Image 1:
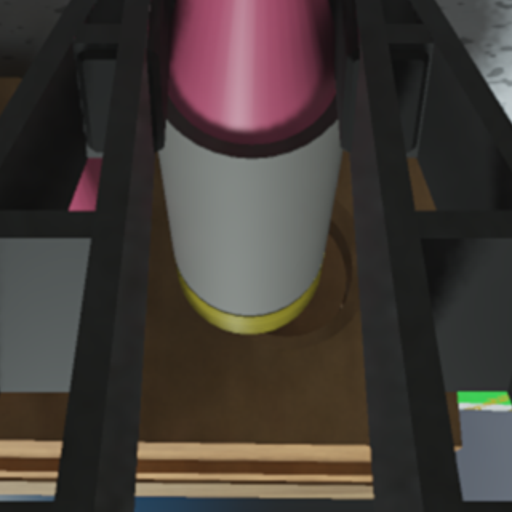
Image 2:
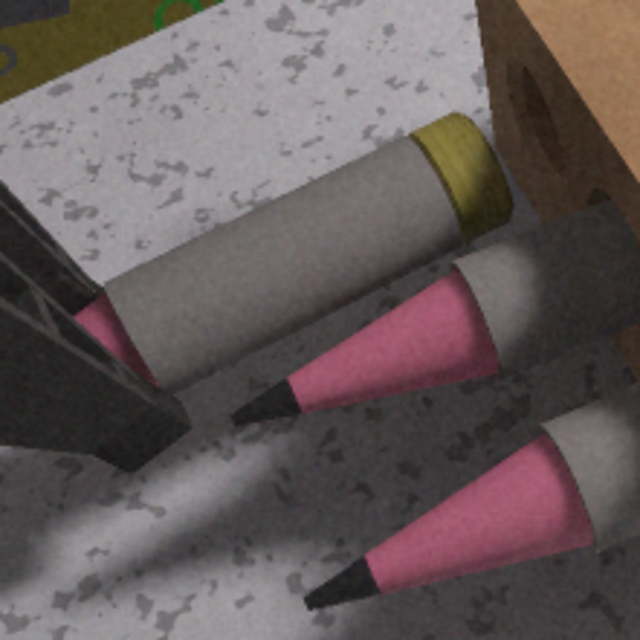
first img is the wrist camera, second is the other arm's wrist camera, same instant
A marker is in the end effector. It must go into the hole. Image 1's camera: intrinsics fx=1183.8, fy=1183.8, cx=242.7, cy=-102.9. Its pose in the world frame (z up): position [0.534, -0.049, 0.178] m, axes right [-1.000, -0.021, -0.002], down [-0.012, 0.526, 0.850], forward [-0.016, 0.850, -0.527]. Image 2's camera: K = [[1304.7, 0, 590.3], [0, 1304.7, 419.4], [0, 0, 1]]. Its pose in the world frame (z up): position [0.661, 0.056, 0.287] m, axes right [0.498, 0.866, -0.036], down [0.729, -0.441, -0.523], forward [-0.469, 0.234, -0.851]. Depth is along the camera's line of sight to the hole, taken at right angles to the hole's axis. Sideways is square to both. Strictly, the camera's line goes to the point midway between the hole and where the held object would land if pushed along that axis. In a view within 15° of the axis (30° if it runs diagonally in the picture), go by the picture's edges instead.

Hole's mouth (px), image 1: (286, 261)
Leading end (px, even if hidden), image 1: (248, 261)
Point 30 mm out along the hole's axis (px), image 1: (318, 194)
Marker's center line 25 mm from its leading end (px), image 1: (249, 192)
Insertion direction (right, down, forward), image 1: [-0.09, 0.52, 0.85]
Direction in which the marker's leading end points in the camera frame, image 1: [0.00, 0.56, 0.83]
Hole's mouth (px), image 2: (536, 127)
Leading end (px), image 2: (486, 164)
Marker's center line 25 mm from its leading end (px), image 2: (341, 237)
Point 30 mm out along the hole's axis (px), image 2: (361, 193)
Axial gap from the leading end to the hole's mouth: 11.1 mm
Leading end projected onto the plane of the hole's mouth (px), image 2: (551, 140)
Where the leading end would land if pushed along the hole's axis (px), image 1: (241, 282)
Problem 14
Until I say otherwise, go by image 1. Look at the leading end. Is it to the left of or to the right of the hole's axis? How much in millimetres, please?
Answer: 4.7 mm left
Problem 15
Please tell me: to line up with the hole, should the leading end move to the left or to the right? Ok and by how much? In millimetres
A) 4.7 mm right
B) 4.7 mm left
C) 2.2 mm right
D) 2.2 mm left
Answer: A
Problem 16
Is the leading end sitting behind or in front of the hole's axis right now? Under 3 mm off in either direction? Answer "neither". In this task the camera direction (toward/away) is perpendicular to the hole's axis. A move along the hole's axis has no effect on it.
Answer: In front
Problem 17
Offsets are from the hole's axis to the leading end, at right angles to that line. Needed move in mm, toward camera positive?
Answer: -5.3 mm
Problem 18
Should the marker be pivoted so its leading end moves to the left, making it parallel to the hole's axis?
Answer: Yes
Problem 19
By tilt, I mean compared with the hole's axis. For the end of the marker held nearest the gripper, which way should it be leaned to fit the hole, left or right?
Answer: right
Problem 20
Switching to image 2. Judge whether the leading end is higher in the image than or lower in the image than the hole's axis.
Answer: Lower
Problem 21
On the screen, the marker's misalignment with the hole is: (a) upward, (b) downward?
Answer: (b) downward
